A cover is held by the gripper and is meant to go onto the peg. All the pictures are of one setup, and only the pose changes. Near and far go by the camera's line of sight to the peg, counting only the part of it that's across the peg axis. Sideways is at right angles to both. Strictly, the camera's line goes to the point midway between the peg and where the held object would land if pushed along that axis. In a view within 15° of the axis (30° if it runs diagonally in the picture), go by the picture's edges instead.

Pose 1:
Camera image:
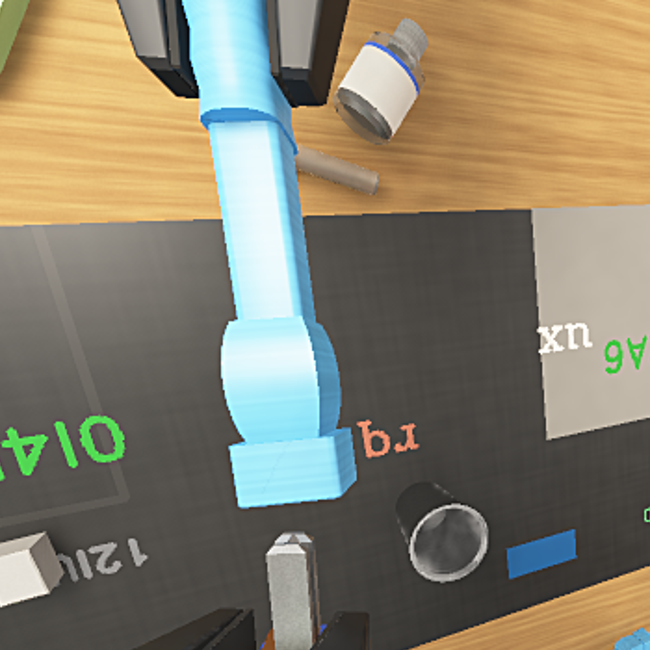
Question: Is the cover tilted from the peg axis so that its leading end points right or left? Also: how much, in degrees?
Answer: right, 3°
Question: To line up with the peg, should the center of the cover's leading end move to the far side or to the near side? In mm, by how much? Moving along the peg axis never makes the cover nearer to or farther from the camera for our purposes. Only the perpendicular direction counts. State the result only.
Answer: near side, 2.0 mm
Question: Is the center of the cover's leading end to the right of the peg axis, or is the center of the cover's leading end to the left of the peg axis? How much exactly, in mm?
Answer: right, 2.4 mm
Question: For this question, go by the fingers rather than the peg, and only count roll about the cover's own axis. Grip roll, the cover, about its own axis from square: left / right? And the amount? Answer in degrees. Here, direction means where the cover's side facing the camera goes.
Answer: 0°
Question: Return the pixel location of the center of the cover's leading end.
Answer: (303, 492)
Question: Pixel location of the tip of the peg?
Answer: (290, 538)
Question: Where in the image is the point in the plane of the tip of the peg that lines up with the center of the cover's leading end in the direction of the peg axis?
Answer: (306, 531)
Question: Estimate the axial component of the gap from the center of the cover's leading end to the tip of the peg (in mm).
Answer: 6.6 mm

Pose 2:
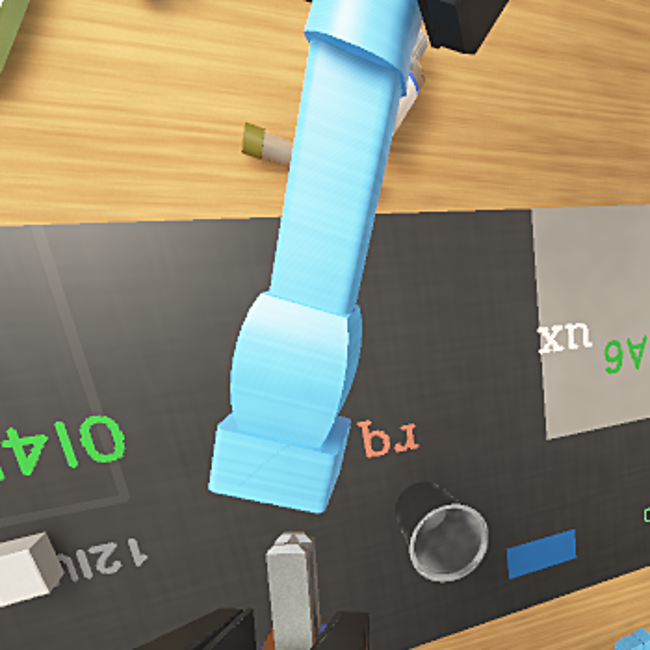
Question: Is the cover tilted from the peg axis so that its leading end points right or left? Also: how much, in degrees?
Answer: left, 13°
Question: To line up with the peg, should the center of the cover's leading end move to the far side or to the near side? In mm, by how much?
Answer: far side, 3.8 mm
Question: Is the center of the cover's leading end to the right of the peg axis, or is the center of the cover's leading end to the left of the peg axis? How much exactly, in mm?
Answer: left, 0.7 mm
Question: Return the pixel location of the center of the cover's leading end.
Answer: (280, 480)
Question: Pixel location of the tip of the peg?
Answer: (290, 538)
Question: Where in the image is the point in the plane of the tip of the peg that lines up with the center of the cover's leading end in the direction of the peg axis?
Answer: (286, 548)
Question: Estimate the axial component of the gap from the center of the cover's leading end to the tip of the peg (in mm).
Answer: 10.7 mm

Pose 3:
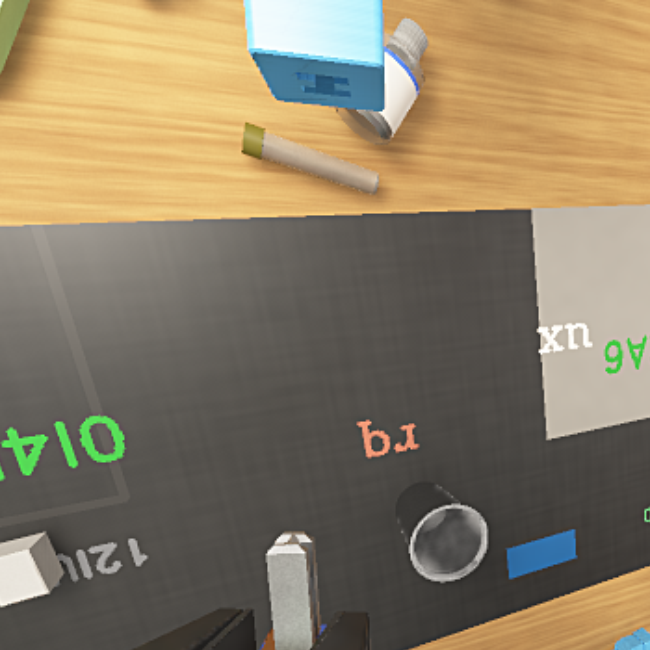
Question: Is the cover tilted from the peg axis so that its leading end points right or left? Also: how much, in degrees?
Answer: 0°
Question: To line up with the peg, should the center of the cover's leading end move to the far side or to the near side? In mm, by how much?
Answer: far side, 4.3 mm
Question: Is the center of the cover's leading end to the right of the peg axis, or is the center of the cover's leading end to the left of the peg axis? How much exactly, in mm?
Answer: right, 8.5 mm
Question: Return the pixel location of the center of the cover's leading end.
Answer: (324, 85)
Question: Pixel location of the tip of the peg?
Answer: (290, 538)
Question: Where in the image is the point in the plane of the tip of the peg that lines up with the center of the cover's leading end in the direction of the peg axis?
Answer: (349, 542)
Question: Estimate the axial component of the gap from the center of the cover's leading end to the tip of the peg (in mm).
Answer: 61.8 mm

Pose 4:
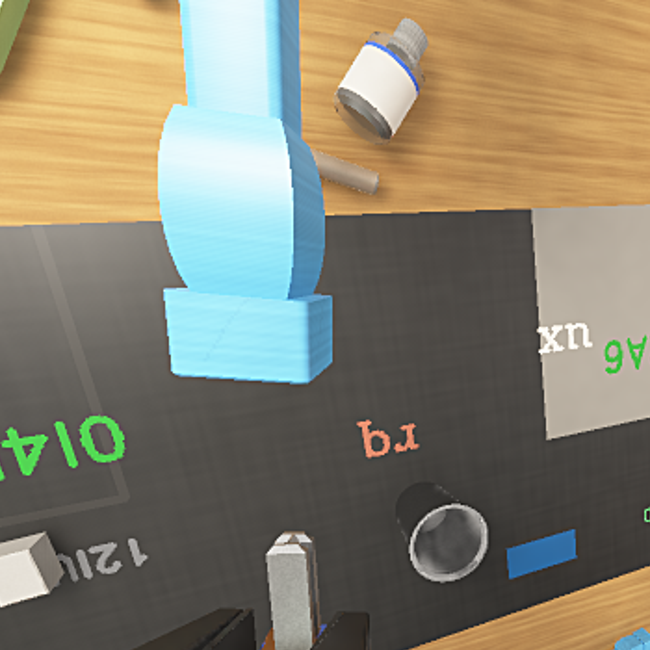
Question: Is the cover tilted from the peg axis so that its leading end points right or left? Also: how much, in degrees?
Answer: left, 2°
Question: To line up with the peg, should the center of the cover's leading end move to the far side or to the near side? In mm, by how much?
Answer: far side, 10.5 mm
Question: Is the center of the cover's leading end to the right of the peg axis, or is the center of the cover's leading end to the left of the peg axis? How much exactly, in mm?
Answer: left, 1.8 mm
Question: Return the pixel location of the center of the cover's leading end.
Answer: (261, 368)
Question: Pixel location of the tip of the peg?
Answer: (290, 538)
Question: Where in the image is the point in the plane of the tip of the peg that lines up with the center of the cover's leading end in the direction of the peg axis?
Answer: (279, 570)
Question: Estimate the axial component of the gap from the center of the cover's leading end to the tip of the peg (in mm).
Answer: 27.4 mm

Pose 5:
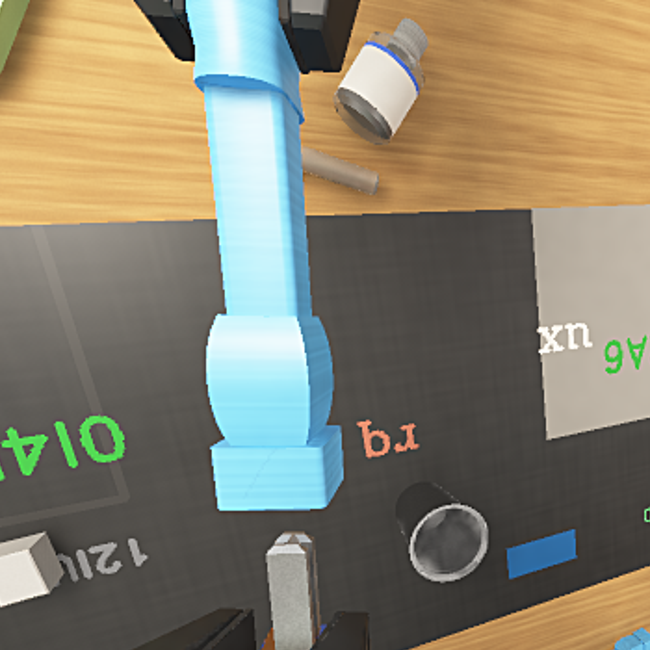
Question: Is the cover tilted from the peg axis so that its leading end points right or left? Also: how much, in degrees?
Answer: 0°
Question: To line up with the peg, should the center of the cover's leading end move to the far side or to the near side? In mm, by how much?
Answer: 0.0 mm
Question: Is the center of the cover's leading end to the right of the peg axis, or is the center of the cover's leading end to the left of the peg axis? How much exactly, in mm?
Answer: 0.0 mm
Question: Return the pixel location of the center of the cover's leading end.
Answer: (286, 493)
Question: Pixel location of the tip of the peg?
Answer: (290, 538)
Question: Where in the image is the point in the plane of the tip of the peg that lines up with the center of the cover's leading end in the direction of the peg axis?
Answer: (290, 538)
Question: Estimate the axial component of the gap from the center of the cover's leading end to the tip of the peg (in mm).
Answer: 7.4 mm

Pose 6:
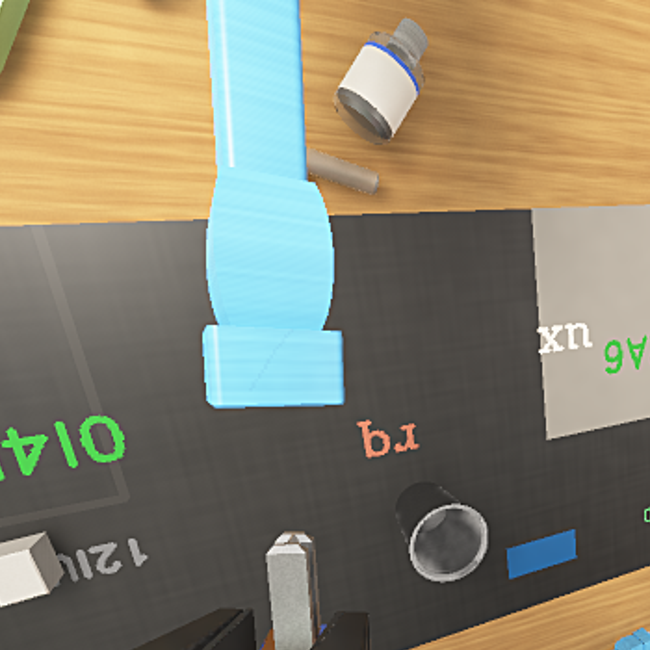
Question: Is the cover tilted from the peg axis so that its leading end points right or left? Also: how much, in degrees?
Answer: left, 2°
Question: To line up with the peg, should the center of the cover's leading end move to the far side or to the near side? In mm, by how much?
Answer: far side, 8.9 mm
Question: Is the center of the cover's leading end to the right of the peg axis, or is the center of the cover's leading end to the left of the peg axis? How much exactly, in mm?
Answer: left, 0.6 mm
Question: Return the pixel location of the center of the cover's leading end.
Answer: (274, 403)
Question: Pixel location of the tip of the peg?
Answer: (290, 538)
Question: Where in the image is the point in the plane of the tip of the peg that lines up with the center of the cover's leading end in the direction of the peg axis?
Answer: (288, 563)
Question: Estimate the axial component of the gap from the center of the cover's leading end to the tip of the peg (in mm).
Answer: 22.6 mm

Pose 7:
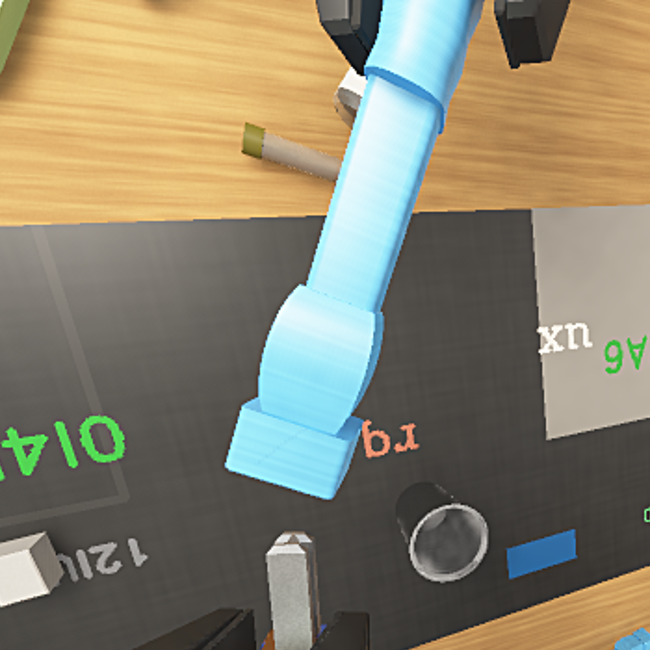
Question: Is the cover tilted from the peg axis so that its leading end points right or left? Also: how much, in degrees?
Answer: left, 19°
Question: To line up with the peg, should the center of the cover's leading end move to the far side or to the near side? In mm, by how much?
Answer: far side, 1.0 mm
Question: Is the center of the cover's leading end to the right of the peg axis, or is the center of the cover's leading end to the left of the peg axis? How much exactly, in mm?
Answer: right, 1.0 mm
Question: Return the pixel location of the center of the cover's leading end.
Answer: (291, 469)
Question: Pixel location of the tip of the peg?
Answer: (290, 538)
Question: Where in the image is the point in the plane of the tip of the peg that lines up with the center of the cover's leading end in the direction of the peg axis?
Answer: (297, 539)
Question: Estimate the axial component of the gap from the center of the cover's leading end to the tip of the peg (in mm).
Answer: 11.4 mm
